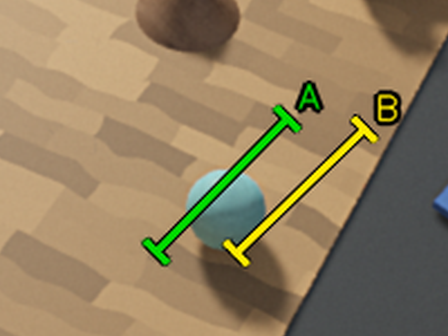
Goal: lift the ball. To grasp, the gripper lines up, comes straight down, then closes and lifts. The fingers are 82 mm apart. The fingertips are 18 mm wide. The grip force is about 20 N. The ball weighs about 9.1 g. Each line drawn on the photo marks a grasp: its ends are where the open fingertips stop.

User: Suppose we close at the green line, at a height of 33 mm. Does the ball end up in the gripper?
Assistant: No
